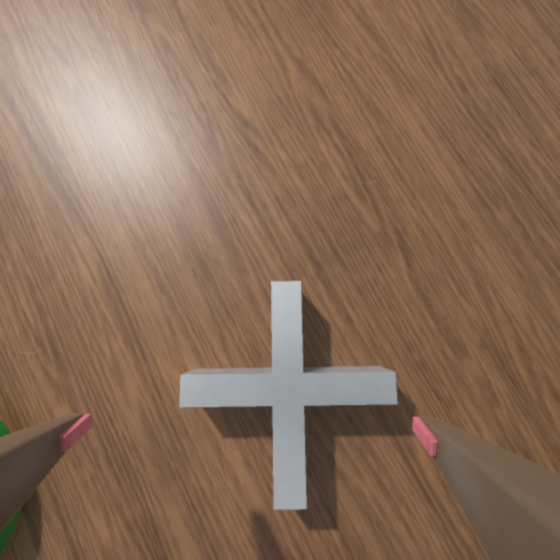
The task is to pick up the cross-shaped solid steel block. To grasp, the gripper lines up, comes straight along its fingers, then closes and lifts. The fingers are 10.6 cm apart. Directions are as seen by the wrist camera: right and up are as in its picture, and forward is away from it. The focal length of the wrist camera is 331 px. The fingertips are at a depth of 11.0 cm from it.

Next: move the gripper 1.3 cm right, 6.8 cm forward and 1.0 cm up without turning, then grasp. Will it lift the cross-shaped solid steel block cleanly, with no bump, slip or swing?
Yes.
